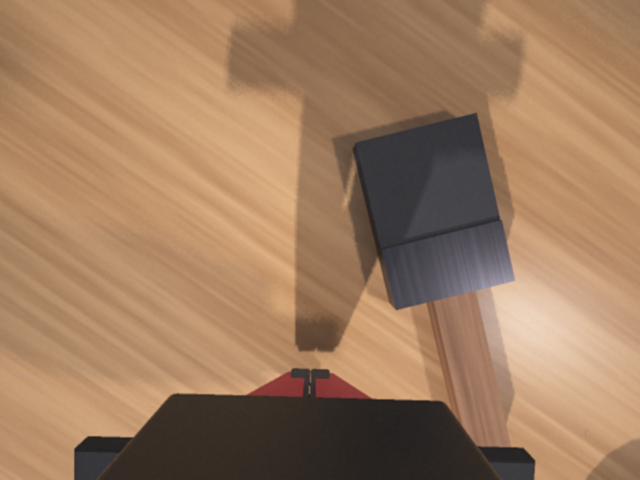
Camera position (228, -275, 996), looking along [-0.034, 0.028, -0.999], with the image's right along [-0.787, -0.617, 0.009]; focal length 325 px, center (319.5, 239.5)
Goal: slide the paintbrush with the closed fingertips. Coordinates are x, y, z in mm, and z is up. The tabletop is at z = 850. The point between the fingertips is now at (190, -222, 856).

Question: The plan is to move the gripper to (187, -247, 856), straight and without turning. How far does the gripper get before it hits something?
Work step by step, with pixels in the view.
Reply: Path of the gripper's tip: (310, 376) to (350, 335)
Height above the table: 6 mm to 6 mm
Nothing is in the way.
Answer: All the way
